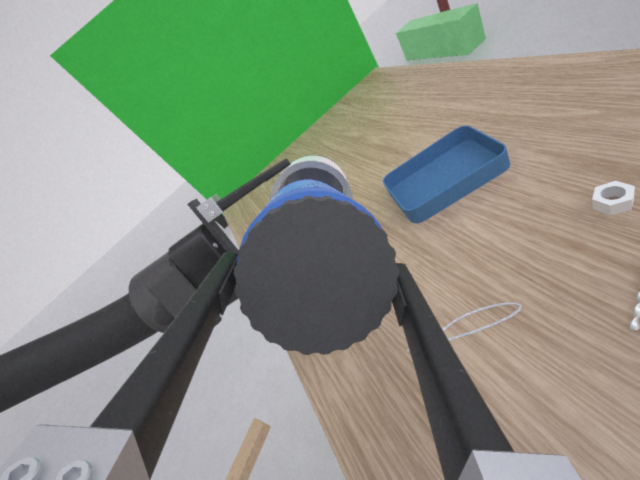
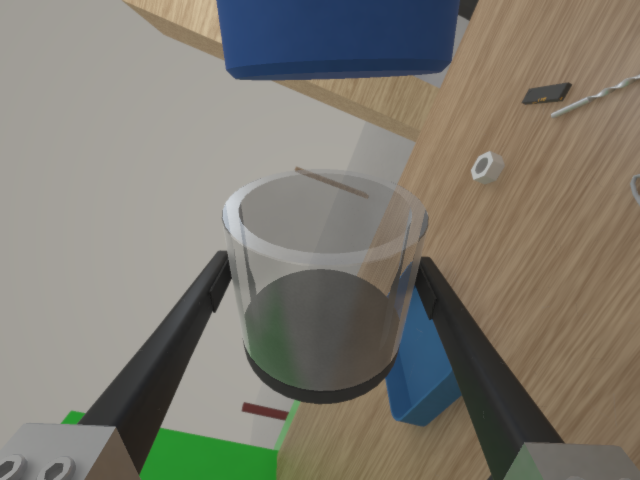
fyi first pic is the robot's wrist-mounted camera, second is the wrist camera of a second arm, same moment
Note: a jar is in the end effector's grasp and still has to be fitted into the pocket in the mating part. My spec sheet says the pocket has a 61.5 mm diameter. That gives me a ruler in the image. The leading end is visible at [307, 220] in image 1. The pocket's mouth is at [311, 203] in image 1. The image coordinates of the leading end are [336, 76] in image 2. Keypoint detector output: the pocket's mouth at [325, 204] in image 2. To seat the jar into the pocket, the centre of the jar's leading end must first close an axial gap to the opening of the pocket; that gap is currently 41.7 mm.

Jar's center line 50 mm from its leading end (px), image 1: [309, 233]
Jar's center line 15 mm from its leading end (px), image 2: [336, 11]
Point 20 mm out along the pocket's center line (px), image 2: [326, 149]
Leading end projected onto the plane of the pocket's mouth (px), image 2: [330, 208]
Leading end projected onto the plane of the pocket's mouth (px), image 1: [309, 207]
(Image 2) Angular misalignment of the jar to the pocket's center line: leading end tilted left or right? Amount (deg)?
Right, 2.9°
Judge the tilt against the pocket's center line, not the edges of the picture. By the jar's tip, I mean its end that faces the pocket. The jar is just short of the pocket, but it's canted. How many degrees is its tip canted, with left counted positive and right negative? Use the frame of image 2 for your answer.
-2.9°
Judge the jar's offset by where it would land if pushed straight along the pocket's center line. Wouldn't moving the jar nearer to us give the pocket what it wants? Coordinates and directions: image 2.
No
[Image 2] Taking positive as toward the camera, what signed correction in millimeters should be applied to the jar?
-3 mm
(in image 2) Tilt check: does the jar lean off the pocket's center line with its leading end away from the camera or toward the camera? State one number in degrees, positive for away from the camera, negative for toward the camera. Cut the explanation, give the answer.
-7.2
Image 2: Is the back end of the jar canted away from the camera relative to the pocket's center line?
Yes
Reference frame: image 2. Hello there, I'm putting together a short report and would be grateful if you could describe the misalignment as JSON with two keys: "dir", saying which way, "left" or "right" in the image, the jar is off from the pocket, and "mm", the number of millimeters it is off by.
{"dir": "right", "mm": 2}
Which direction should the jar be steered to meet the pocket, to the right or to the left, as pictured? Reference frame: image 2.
It should be steered to the left.
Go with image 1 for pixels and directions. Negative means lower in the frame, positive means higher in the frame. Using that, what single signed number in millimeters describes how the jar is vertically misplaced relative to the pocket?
-3 mm
